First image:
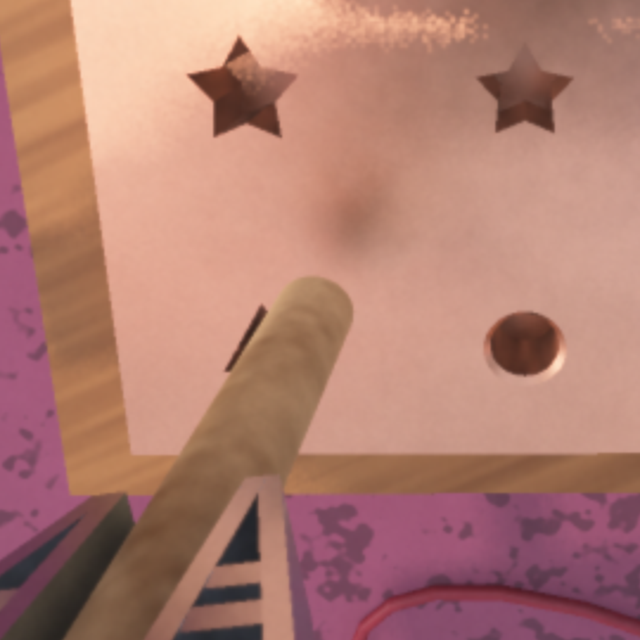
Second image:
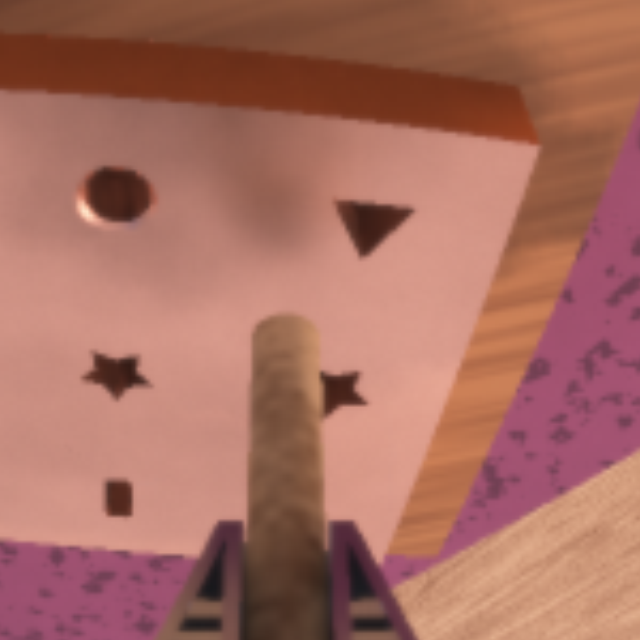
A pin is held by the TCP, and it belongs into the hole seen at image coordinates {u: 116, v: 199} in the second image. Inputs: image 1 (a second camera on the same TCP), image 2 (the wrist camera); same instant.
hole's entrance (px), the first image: (524,349)
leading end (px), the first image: (314,311)
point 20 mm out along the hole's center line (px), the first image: (523,434)
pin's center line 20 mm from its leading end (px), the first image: (267,404)
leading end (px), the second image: (285,337)
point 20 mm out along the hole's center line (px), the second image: (97,290)
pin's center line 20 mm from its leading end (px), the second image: (285,442)
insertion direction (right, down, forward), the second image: [0.00, -0.75, 0.66]
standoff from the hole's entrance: 13 mm
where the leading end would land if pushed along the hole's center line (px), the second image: (285,279)
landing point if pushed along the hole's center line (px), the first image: (337,268)
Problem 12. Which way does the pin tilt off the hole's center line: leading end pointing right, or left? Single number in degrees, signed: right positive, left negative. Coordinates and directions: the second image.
0
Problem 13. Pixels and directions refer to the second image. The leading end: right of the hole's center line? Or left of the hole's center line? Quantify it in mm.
right, 27 mm
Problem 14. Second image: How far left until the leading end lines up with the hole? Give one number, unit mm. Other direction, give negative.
27
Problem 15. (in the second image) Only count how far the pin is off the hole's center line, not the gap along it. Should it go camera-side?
Yes.
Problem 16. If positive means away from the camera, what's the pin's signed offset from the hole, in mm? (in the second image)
+13 mm
